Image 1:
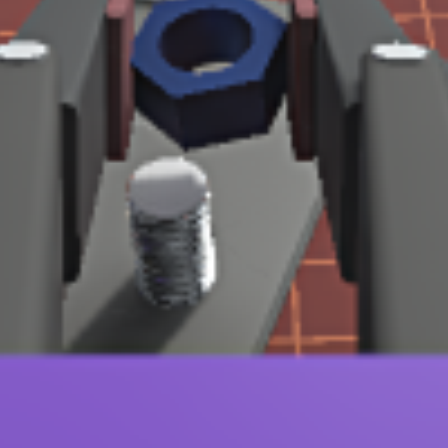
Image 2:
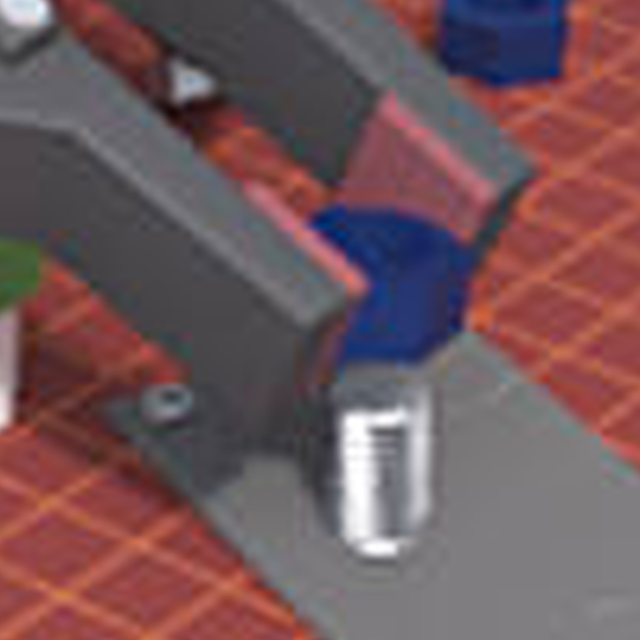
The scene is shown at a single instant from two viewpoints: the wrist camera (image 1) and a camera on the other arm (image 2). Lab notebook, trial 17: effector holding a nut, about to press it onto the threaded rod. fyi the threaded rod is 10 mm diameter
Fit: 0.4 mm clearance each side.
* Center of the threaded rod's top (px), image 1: [167, 187]
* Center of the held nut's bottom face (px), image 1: [215, 95]
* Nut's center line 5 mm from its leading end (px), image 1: [209, 62]
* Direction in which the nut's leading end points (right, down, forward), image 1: [0.13, 0.80, 0.58]
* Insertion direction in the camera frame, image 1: [0.04, 0.81, 0.58]
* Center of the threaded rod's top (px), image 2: [379, 391]
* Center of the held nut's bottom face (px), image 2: [369, 326]
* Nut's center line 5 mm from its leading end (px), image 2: [373, 278]
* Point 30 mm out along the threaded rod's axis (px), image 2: [387, 115]
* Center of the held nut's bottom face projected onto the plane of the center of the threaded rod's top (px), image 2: [366, 427]
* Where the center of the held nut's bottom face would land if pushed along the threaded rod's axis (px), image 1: [219, 165]
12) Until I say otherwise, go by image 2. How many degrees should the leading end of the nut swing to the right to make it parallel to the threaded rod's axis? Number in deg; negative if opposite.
3
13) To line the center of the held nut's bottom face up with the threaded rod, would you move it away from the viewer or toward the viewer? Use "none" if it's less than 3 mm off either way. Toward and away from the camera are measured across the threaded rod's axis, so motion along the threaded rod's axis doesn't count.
Away
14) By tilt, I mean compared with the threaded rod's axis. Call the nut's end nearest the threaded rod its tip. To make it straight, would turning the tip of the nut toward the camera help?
No
